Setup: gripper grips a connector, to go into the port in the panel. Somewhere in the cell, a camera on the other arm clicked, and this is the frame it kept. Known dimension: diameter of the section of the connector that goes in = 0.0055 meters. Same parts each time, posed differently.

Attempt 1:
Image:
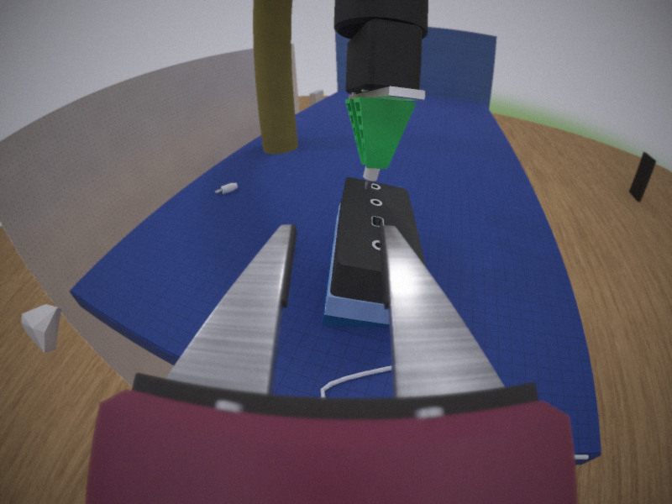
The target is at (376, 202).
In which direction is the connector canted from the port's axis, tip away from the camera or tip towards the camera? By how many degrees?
0 degrees
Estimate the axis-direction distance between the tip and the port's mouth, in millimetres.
11.6 mm

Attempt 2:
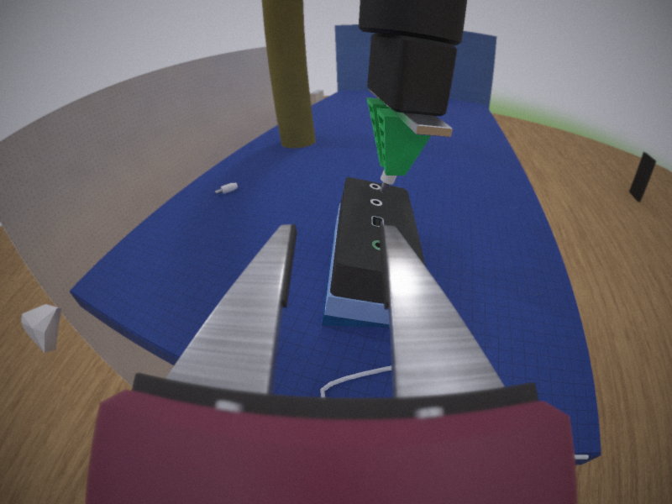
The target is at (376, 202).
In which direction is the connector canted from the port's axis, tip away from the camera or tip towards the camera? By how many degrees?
towards, 3 degrees
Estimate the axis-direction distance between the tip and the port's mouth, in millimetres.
10.7 mm

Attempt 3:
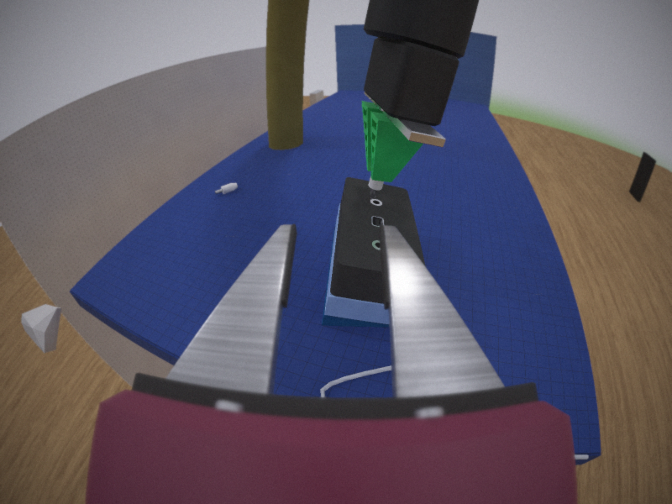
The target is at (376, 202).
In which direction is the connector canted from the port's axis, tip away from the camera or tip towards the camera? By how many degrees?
away, 2 degrees
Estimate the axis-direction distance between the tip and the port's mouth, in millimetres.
4.6 mm

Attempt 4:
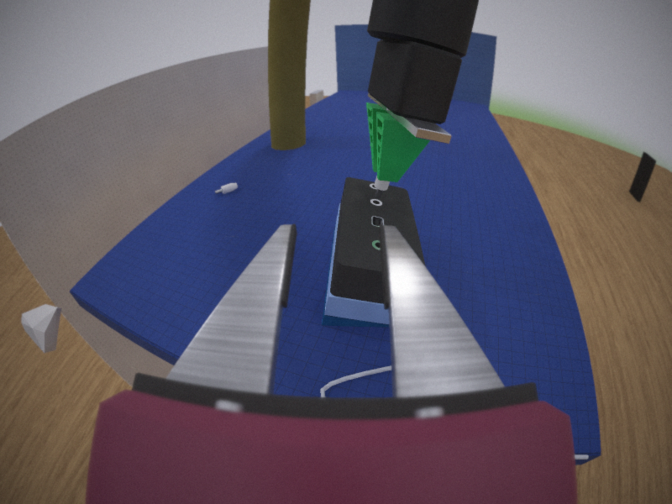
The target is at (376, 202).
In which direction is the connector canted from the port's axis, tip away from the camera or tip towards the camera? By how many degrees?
away, 2 degrees
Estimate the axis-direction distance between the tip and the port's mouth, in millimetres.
4.8 mm

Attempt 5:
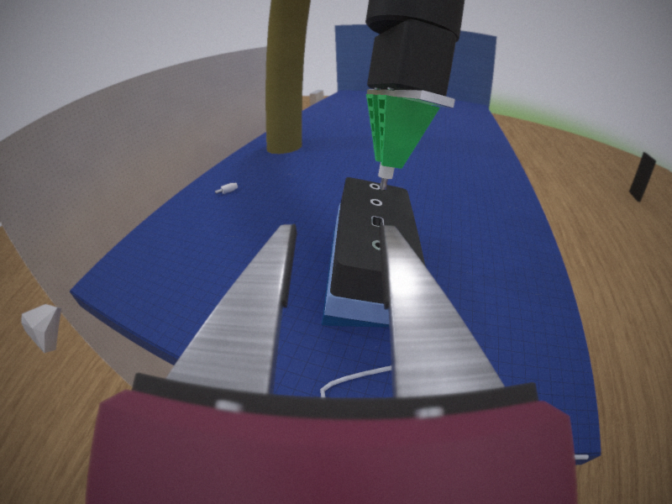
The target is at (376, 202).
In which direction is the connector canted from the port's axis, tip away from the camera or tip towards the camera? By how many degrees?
towards, 11 degrees
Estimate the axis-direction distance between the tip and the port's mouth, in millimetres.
16.4 mm
